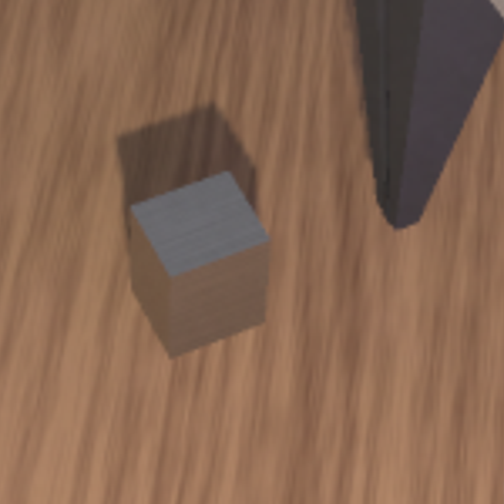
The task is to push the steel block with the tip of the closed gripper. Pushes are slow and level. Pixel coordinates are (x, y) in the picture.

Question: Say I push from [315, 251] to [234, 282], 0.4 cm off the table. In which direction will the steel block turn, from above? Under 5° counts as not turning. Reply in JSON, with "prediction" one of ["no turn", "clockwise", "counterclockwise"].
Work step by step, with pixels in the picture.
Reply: In the picture, it goes mostly left.
The center of mass is at [199, 265]. Projected to the push's height, it's at [198, 297].
The push's line passes through the center of mass.
Pushing left, through the center of mass, slides it with almost no turn.
Answer: {"prediction": "no turn"}
